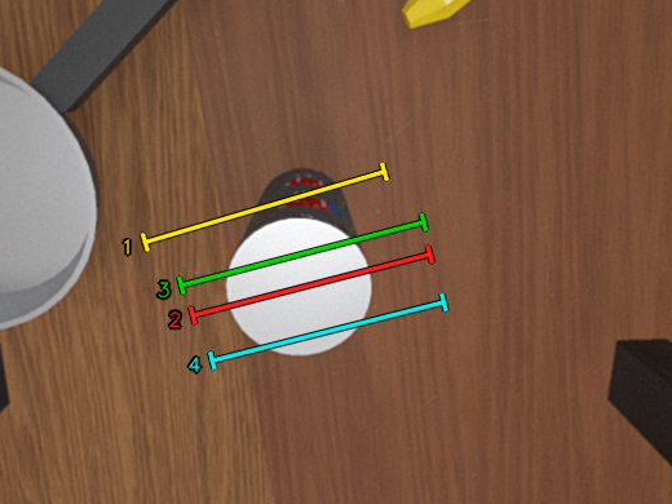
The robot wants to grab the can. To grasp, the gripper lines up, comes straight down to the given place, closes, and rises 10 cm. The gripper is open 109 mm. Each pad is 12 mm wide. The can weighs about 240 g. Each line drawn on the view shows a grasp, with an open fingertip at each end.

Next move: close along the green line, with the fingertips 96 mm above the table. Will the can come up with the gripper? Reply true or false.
true
